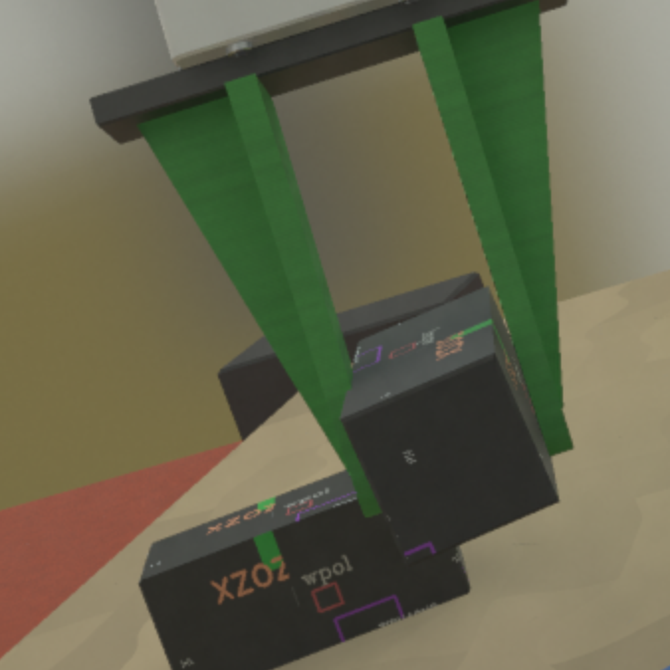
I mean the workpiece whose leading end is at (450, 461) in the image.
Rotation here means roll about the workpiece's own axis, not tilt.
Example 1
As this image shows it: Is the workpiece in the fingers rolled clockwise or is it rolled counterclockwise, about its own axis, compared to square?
counterclockwise
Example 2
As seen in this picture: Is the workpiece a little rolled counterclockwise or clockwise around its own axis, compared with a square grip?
counterclockwise
